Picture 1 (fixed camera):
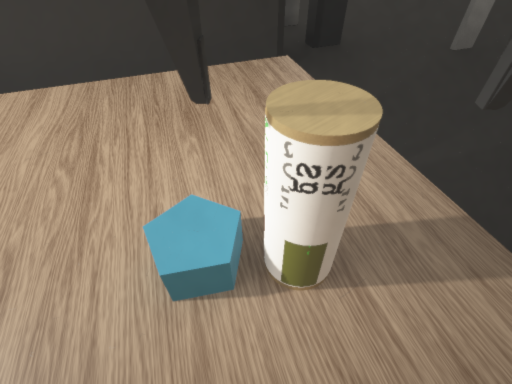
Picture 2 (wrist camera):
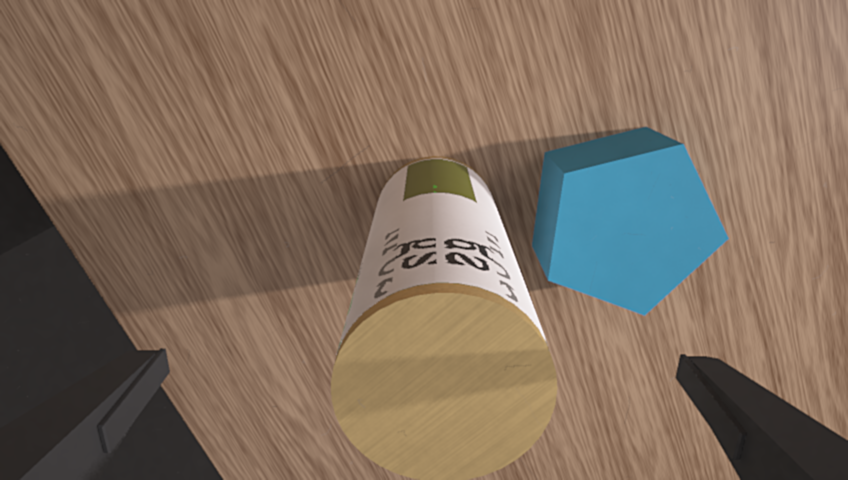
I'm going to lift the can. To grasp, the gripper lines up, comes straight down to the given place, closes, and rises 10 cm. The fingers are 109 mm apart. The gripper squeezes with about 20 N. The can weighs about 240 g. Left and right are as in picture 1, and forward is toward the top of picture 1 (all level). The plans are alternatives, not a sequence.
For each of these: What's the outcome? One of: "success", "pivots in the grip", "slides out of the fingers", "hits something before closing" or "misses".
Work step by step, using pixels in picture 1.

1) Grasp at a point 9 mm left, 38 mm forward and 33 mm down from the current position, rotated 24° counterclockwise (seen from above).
Open fingertips: (210, 144) and (377, 107)
Their height above the table: 108 mm
Way in: clear.
The fingers overlap it by 26 mm from their tips.
They meet a corner or a slope.
That's too steep for friction to hold.
Answer: slides out of the fingers

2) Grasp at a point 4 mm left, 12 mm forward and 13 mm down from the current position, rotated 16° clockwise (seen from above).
Open fingertips: (218, 100) and (450, 137)
Their height above the table: 128 mm
Way in: clear.
The fingers overlap it by 6 mm from their tips.
Width at the pads: 52 mm
Once gripped, the pads press on it head-on.
Weight: about 240 g
Center of mass: (306, 202), 2 mm horizontally from the middle of where it's gripped
The pads can hold that.
Answer: success
